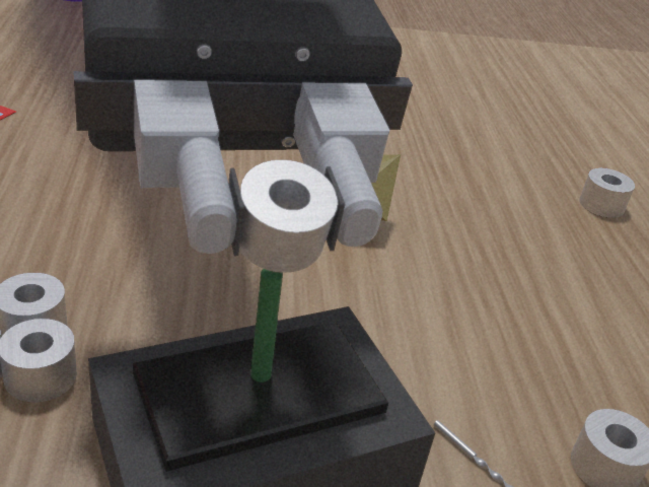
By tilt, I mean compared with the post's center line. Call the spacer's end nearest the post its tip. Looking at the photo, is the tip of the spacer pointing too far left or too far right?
It's pointing too far left.
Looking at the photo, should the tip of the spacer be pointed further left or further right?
It should be pointed further right.
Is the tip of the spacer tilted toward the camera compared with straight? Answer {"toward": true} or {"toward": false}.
{"toward": false}
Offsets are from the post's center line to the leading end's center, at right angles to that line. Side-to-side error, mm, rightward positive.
0.9 mm
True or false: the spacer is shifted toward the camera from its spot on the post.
True
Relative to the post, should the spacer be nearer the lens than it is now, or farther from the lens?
Farther
